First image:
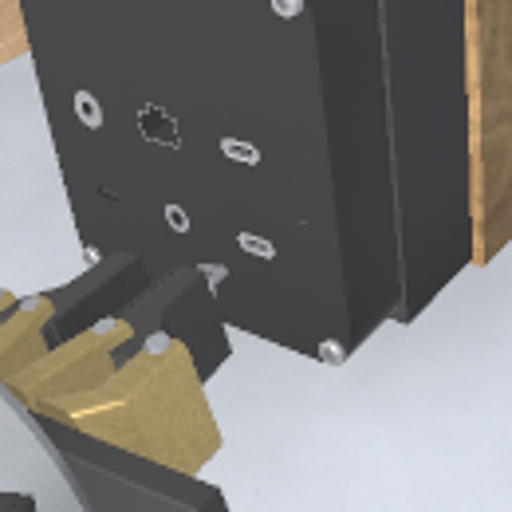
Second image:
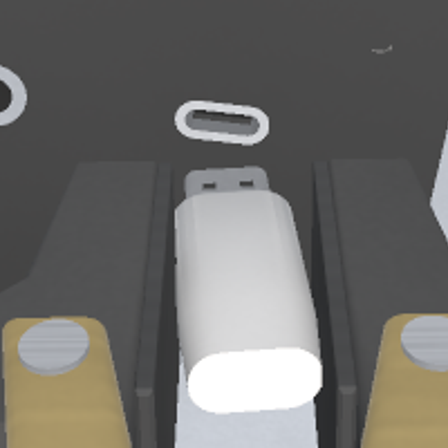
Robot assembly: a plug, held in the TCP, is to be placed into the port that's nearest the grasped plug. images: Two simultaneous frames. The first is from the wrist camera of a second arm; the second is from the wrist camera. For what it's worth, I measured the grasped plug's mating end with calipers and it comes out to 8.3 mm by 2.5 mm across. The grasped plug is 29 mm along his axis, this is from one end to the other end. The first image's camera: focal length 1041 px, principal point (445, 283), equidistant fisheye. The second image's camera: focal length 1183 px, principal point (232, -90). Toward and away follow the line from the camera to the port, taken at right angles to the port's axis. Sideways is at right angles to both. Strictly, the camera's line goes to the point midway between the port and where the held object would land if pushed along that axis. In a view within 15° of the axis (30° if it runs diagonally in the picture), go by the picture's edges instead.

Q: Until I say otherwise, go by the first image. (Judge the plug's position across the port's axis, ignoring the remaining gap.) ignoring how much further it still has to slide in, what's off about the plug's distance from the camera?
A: it's too close
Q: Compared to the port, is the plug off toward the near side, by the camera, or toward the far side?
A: Toward the near side, 1.8 mm.
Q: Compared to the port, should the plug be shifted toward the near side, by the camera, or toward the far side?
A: Toward the far side, 1.8 mm.
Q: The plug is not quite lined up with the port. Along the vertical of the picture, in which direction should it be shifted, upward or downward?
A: Downward
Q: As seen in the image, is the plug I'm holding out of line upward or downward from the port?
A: upward
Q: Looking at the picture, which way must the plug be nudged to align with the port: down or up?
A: Down
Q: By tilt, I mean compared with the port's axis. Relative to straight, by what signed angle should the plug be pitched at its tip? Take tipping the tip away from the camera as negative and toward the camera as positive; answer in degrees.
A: +5.2°
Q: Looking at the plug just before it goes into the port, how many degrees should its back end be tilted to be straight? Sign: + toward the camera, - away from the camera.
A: -5.2°
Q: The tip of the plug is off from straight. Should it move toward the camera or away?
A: toward
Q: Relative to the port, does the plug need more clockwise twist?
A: Yes.
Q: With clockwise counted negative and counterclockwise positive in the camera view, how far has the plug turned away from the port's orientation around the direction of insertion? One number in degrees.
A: +8.5°
